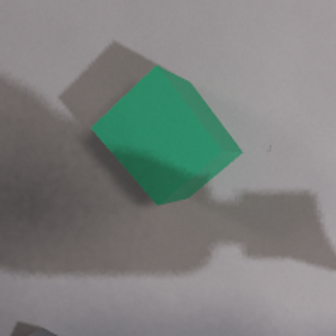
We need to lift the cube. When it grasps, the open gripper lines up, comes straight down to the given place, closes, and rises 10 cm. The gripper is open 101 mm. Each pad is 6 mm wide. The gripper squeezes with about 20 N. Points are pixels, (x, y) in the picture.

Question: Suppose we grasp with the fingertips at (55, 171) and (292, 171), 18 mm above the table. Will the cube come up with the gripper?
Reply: No
